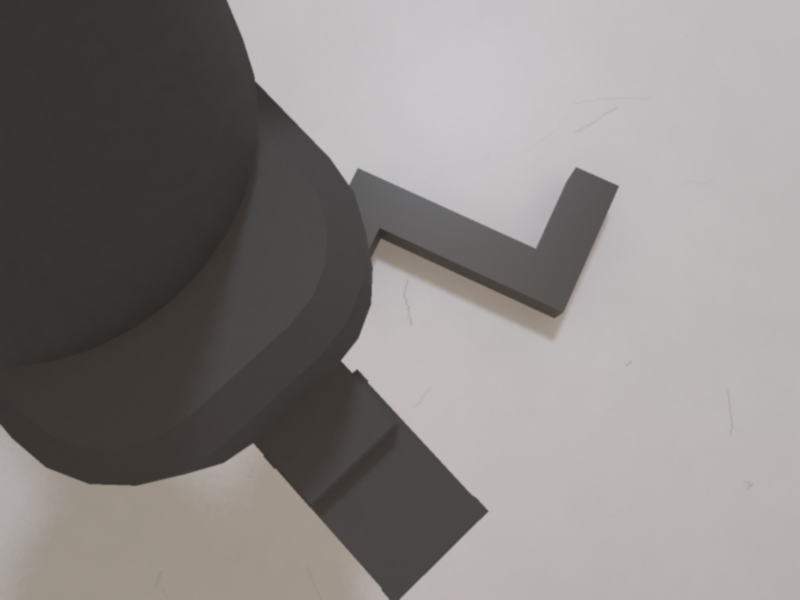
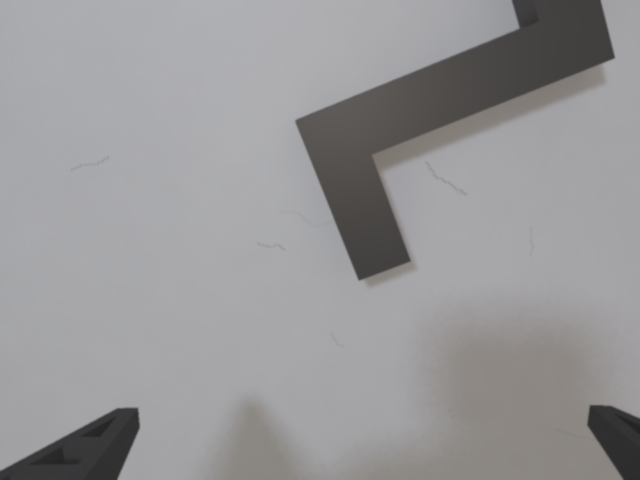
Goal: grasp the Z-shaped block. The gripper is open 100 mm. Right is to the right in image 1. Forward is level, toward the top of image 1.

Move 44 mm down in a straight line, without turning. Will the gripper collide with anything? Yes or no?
No
